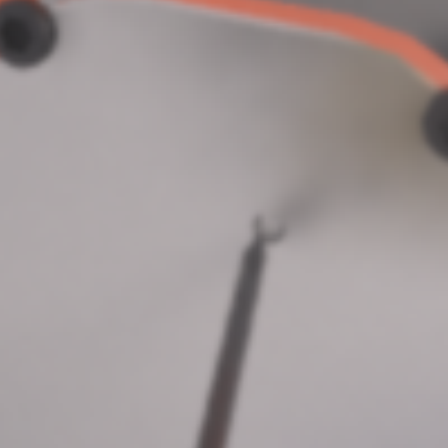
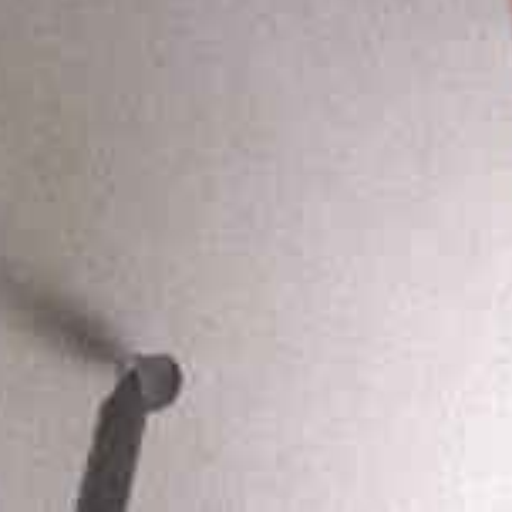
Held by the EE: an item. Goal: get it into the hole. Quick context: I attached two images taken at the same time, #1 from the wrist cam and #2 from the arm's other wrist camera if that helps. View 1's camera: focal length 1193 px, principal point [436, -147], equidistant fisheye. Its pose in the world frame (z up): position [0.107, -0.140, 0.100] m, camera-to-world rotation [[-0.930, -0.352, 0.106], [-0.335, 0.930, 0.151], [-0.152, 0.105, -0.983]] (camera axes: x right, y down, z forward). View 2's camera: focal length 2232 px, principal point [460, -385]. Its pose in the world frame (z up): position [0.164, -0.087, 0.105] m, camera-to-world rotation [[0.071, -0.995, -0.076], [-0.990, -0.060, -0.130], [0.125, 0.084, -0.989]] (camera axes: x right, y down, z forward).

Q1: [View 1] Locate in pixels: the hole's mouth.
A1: [268, 229]
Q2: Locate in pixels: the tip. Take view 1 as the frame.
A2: [259, 234]
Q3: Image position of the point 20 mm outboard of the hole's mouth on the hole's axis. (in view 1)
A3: [193, 333]
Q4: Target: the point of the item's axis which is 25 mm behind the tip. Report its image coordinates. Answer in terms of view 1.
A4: [216, 422]
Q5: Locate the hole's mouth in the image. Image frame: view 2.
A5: [148, 381]
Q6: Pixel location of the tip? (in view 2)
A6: [133, 371]
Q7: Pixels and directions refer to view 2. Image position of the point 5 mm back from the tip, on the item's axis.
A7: [117, 440]
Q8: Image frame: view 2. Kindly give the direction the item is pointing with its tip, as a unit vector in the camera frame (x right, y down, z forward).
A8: [0.00, -0.27, 0.96]
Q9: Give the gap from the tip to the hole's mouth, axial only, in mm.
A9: 0 mm
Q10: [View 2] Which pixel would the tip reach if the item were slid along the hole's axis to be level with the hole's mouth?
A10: [133, 369]
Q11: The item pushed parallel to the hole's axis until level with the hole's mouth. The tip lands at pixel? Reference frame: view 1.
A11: [260, 233]
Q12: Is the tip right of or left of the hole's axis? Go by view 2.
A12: left
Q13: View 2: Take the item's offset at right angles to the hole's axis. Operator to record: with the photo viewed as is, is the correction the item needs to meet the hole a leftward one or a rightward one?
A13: Rightward
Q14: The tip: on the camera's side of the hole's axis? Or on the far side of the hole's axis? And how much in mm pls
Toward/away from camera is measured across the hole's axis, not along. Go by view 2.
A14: camera's side, 1 mm
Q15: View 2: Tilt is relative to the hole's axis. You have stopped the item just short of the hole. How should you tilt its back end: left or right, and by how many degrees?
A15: Right, 6°
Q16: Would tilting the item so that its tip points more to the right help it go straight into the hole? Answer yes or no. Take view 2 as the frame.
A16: no
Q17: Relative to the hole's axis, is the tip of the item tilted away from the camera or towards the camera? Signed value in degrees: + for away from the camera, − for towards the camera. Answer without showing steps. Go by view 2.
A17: -11
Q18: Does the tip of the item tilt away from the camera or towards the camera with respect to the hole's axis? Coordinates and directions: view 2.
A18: towards
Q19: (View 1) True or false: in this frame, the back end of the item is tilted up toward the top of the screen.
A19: False
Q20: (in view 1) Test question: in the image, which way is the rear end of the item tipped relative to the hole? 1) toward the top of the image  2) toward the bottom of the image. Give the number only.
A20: 2
